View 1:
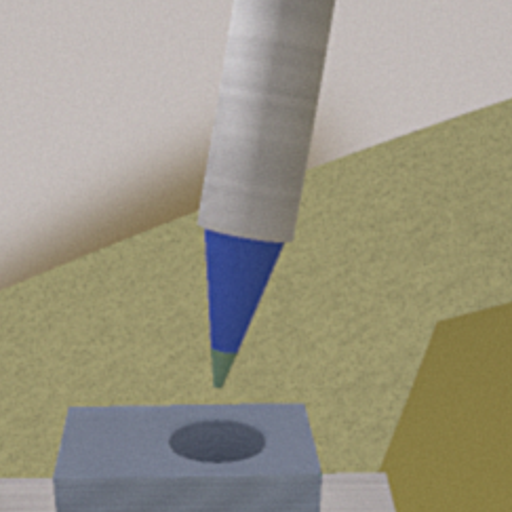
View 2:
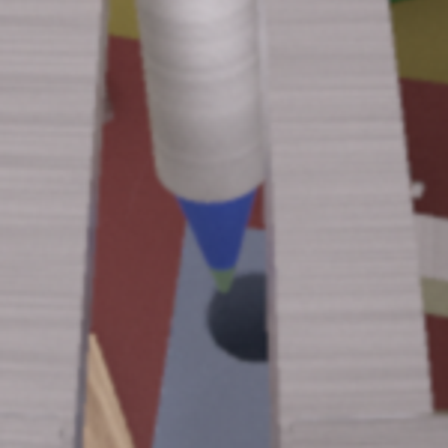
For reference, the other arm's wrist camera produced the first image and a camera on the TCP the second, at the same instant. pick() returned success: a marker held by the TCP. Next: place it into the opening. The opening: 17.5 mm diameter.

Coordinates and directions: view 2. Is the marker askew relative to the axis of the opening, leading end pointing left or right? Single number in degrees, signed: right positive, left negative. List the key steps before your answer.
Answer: Leading end at (224, 288)
50 mm back along its center line: (203, 52)
If it were straight, that would be at (249, 101)
The difference has a component of 54.6 px left
At about 7.31 px/mm, that's 54.6 / 7.31 = 7.5 mm
Its back end leans asin(7.5 / 50) = 9° that way, so its leading end points right
=> 9
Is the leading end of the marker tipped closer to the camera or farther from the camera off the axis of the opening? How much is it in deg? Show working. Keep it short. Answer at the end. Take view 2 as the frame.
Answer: Leading end at (224, 288)
50 mm back along its center line: (203, 52)
If it were straight, that would be at (249, 101)
The difference has a component of 48.7 px farther from the camera
At about 5.66 px/mm, that's 48.7 / 5.66 = 8.6 mm
Its back end leans asin(8.6 / 50) = 10° that way, so its leading end points closer to the camera
=> 10° closer
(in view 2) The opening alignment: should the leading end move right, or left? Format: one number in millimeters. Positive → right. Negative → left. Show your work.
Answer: Leading end at (224, 288), opening at (259, 315)
Gap along the axis ≈ 7.1 mm
Pushed straight in, it lands at (221, 309)
Its miss has a component of 38.9 px left
Scale that way ≈ 6.08 px/mm
Offset = 38.9 / 6.08 = 6.4 mm
=> 6.4
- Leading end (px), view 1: (217, 387)
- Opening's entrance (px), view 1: (217, 437)
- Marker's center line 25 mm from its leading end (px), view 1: (241, 252)
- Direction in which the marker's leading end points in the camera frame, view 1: [-0.15, 0.93, 0.34]
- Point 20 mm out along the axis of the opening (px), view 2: (271, 252)
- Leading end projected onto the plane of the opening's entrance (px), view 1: (217, 421)
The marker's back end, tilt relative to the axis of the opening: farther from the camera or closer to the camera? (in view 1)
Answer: Farther
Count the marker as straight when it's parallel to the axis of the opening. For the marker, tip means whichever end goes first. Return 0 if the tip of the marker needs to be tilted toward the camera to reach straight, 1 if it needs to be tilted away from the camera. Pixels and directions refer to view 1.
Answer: 1
